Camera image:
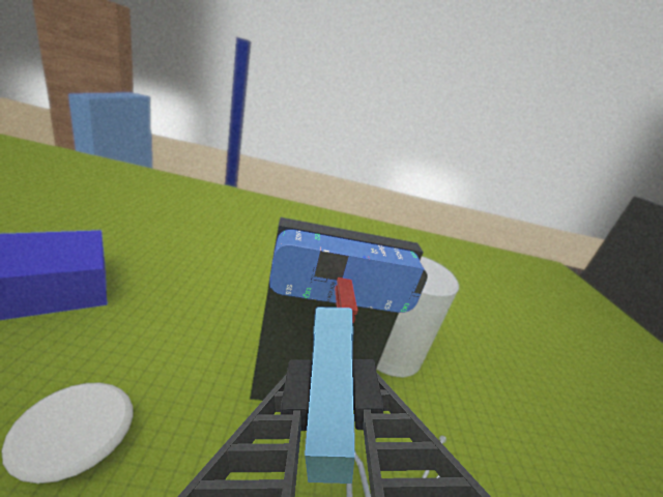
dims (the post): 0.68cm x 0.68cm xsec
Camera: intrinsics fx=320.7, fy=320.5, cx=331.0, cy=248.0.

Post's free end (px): (347, 315)
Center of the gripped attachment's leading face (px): (333, 319)
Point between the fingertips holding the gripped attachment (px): (331, 369)
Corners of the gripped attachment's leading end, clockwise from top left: (316, 307), (352, 307), (350, 331), (317, 330)
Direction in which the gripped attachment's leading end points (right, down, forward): [0.03, -0.59, 0.81]
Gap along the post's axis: 12 mm
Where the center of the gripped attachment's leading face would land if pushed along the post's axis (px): (332, 300)
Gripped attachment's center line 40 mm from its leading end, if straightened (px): (343, 418)
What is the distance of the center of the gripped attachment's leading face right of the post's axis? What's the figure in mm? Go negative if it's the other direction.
-6
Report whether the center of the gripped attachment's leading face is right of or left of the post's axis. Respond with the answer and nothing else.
Left
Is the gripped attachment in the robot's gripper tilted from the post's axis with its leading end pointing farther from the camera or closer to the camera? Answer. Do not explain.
Closer
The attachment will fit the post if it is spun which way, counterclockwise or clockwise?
clockwise
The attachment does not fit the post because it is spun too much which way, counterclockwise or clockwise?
counterclockwise
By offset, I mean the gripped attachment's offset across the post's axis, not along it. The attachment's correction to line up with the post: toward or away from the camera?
Away
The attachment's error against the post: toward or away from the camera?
Toward
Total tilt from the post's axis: 9.7°
